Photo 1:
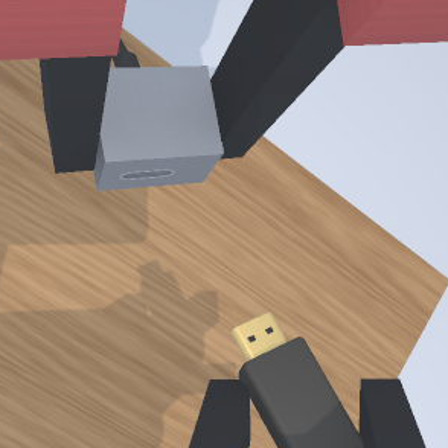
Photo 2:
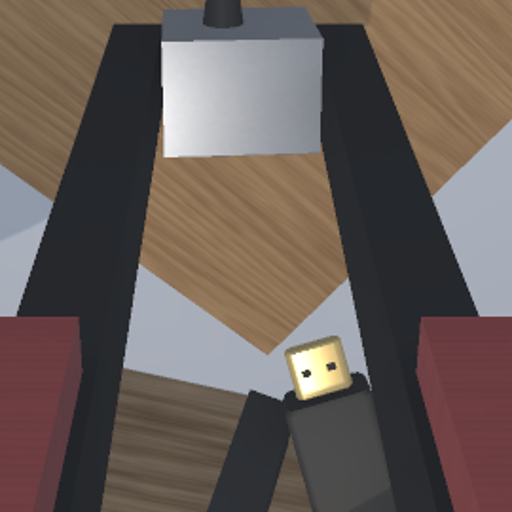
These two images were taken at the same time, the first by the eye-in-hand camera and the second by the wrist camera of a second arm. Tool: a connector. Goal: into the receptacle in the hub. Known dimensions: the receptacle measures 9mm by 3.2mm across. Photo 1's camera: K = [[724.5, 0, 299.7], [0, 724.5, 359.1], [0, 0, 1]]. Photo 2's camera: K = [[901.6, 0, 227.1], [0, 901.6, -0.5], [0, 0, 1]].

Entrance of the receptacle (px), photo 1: (147, 174)
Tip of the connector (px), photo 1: (250, 321)
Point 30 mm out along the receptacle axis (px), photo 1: (177, 336)
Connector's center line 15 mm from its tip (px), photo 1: (291, 393)
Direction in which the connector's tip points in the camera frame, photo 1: [-0.49, -0.86, 0.16]
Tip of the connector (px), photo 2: (311, 344)
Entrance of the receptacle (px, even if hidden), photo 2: (223, 131)
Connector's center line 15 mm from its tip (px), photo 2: (340, 445)
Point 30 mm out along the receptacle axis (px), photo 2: (225, 319)
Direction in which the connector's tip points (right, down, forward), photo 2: [-0.27, -0.96, 0.00]
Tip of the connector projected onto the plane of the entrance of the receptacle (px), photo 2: (315, 148)
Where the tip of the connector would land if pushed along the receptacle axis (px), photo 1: (219, 157)

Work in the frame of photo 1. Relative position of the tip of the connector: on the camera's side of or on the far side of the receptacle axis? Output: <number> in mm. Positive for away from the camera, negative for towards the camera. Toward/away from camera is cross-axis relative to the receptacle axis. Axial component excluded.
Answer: -4

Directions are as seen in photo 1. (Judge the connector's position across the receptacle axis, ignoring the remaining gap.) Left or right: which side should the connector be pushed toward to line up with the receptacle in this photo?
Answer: left

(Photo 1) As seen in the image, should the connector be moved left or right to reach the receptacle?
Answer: Left

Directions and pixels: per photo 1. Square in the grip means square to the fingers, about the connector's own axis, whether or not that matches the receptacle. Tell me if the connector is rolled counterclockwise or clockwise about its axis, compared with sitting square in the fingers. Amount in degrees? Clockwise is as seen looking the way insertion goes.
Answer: 15.8 degrees clockwise

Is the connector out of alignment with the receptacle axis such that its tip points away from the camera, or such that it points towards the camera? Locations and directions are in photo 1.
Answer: Away

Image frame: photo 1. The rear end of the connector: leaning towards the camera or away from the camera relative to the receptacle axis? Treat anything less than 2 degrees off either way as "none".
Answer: Towards

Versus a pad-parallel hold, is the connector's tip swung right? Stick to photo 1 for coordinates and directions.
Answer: No

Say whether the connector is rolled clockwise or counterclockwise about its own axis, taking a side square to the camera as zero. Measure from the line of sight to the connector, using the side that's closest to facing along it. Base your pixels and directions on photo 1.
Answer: Clockwise

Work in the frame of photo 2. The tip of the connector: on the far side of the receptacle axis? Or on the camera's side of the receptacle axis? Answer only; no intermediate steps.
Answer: Camera's side
